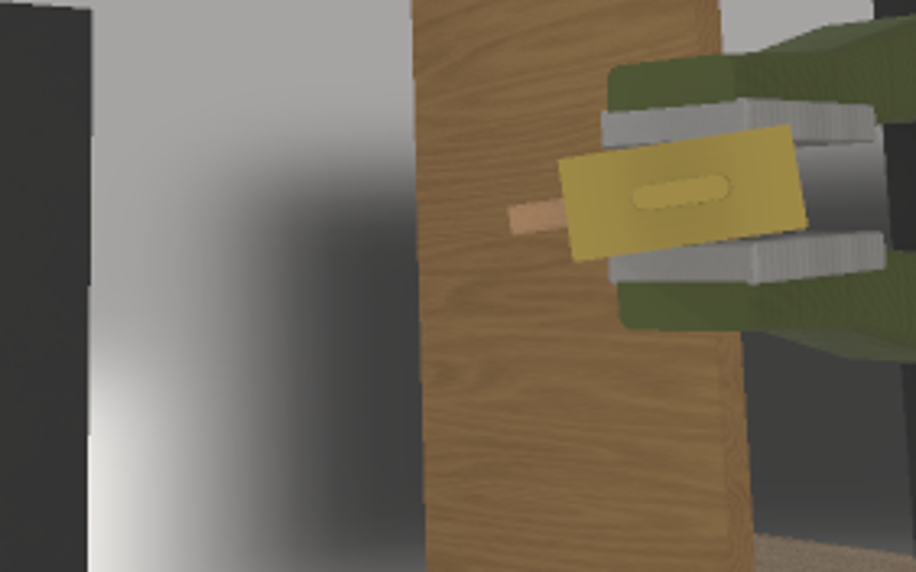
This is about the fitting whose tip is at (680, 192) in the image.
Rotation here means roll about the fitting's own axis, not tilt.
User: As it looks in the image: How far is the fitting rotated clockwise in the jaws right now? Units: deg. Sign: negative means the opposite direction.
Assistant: -6

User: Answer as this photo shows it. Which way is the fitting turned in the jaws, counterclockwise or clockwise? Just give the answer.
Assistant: Counterclockwise

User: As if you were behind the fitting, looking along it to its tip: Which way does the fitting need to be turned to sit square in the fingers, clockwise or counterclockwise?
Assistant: Counterclockwise
